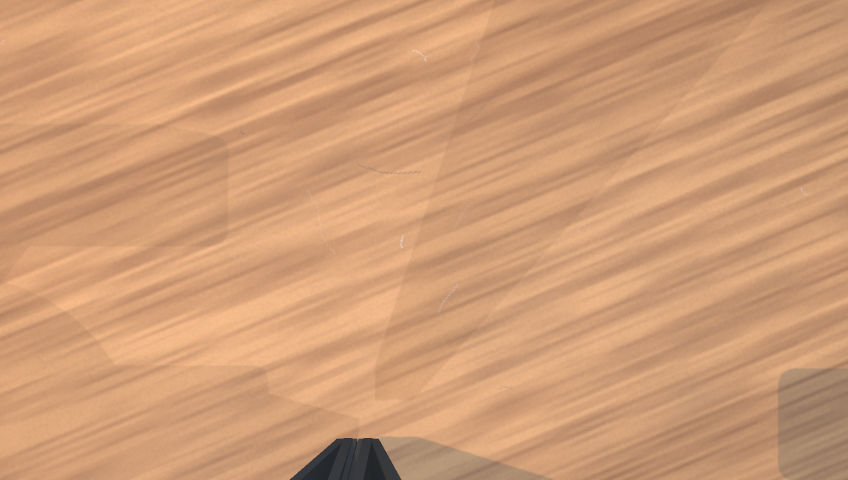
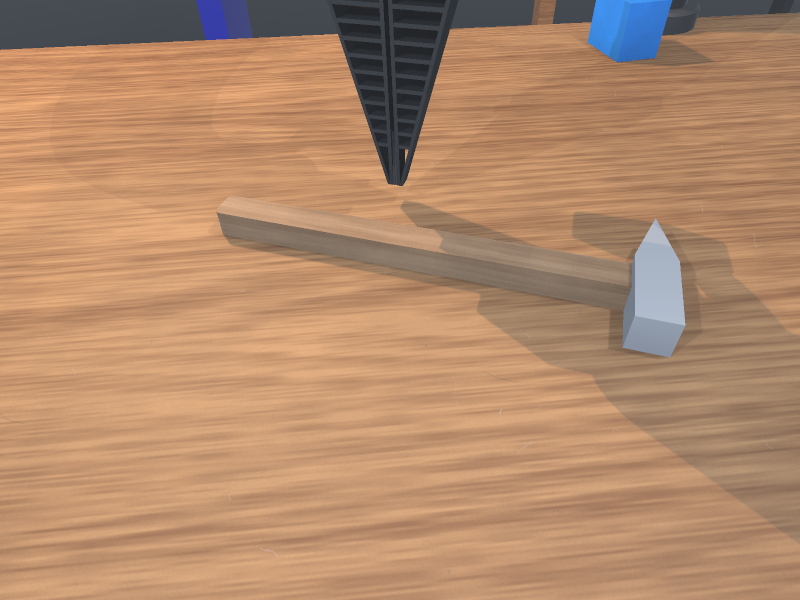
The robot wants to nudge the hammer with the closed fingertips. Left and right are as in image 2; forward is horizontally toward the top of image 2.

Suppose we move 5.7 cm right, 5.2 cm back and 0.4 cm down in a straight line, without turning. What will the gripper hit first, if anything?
Nothing
